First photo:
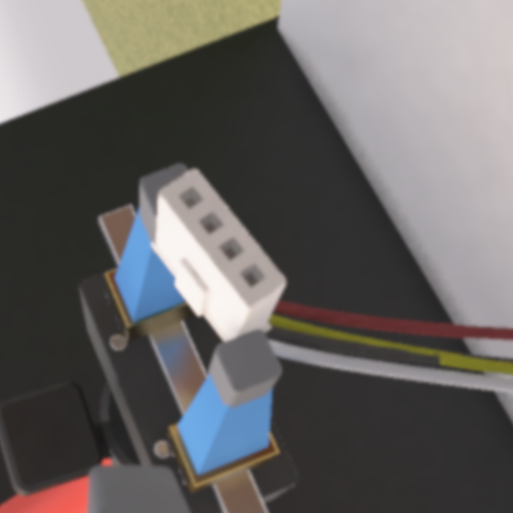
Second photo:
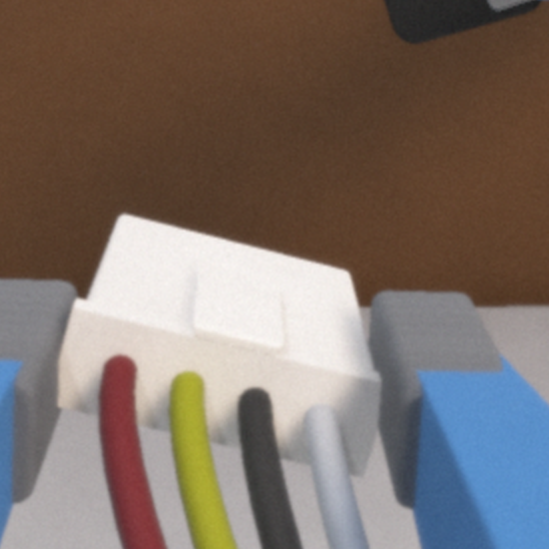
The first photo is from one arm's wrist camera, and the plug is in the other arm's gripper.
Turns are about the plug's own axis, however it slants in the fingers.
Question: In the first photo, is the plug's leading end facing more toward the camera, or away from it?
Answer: Toward

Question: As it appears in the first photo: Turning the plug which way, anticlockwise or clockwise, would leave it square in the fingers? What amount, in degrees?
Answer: Clockwise, 13°

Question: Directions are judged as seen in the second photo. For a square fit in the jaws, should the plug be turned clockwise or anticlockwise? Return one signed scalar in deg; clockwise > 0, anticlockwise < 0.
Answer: -13

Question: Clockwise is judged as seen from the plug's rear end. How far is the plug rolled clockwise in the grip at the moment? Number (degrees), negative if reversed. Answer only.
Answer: 13
